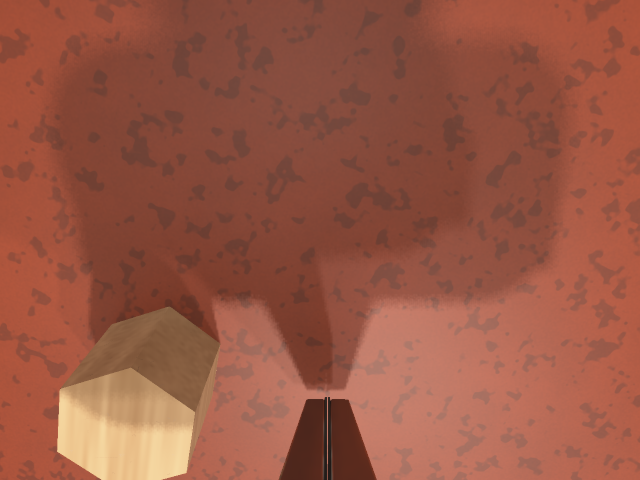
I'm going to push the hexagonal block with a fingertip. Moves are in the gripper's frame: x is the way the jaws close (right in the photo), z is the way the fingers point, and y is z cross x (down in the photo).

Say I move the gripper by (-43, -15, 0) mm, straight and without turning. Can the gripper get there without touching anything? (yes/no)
no

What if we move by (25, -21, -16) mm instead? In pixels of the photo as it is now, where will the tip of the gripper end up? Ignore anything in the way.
(438, 391)
